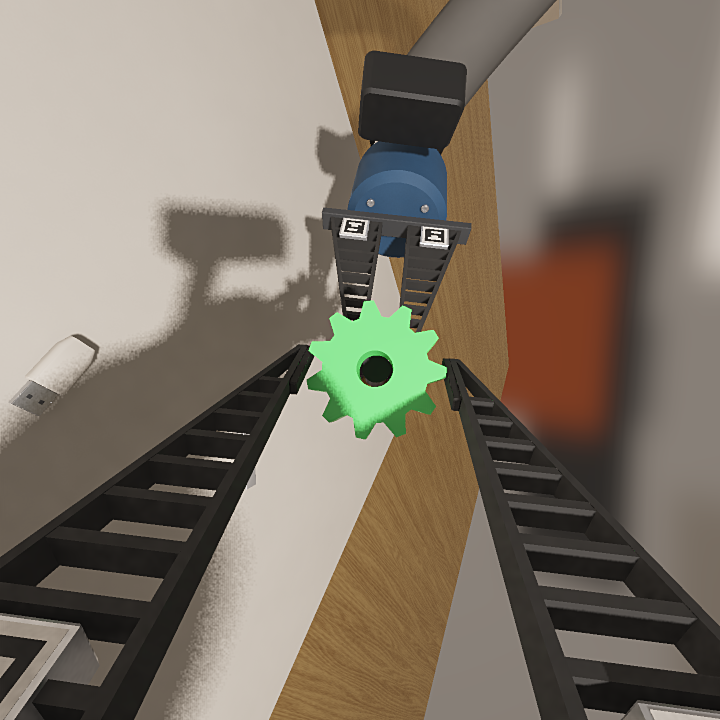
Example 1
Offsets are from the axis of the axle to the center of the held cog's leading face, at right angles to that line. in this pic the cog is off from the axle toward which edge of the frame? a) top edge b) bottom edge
b
